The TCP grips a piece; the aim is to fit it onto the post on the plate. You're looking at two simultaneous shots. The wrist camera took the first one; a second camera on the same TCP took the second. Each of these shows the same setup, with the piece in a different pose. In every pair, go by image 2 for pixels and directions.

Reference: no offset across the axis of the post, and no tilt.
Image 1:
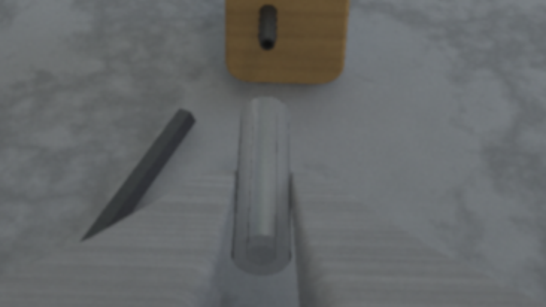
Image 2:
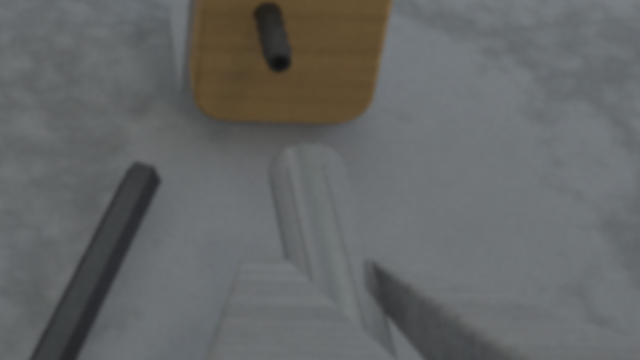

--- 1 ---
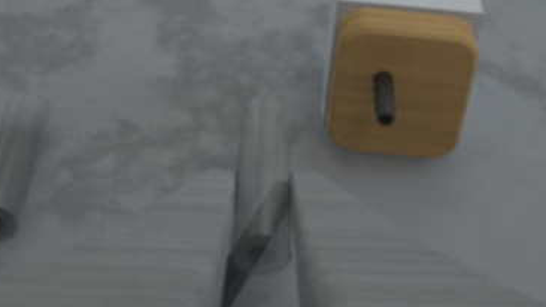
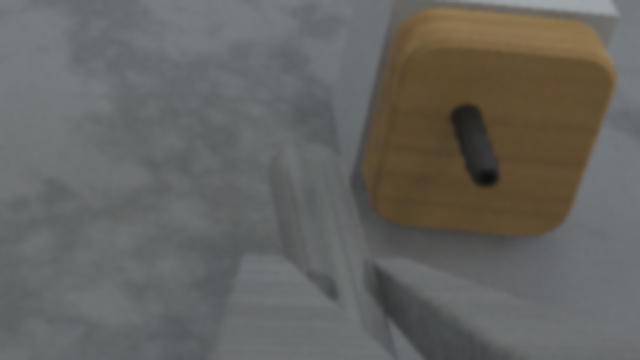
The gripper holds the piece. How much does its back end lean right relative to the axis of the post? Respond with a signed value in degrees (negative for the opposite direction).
3.3
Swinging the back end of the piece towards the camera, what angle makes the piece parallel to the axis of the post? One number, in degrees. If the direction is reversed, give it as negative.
1.2
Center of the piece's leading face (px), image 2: (305, 170)
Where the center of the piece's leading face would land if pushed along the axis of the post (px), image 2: (303, 156)

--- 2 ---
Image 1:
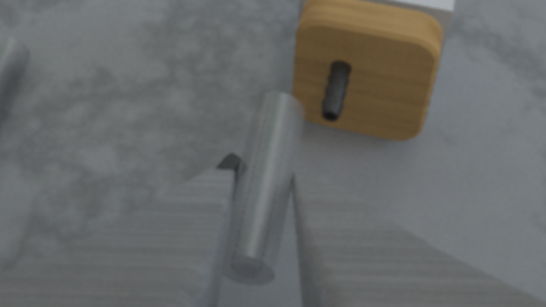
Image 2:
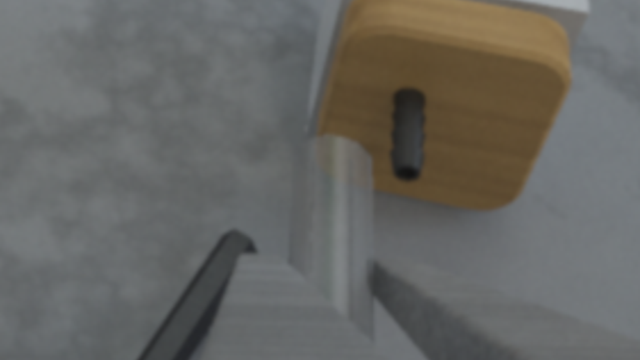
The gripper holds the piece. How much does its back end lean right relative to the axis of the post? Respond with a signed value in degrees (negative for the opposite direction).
3.4
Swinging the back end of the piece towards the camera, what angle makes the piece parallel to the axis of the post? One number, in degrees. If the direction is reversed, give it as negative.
-0.3
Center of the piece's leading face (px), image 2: (331, 159)
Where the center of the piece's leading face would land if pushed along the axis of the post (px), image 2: (332, 148)

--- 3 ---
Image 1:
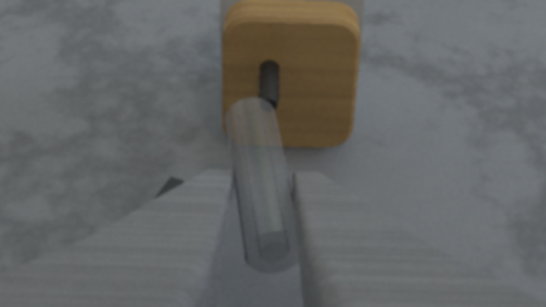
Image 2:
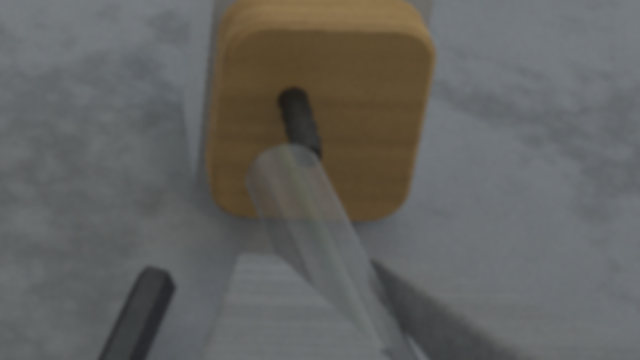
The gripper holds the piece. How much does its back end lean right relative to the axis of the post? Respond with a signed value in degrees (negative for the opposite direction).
7.8
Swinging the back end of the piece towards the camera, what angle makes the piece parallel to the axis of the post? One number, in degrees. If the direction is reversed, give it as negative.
4.0
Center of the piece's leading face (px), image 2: (282, 172)
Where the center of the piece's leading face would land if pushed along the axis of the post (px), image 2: (279, 163)
